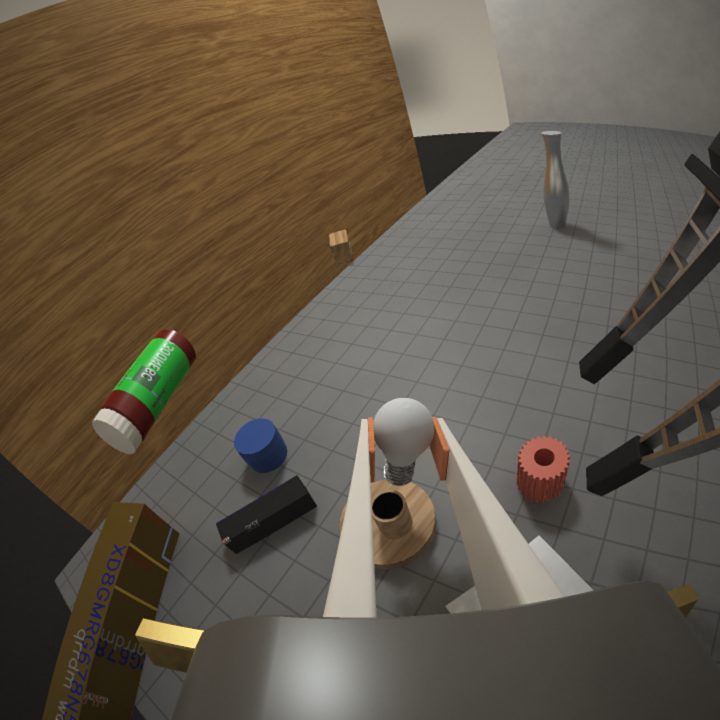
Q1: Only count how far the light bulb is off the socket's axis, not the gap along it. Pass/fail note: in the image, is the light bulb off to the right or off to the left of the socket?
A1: Off to the right
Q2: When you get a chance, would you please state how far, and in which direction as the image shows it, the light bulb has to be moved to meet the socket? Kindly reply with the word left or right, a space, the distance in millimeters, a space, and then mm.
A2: left 10.1 mm
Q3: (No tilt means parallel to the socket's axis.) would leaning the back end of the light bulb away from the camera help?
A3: no
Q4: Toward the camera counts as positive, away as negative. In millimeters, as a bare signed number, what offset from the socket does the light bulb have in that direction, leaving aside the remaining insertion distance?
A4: -8.3
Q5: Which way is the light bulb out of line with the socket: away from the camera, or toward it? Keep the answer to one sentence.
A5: It is out of line away from the camera.
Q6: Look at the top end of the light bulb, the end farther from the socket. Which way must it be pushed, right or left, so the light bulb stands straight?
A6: Left
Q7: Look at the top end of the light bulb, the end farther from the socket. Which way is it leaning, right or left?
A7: Right
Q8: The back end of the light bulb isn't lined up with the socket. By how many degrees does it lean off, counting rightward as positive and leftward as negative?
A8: +16°
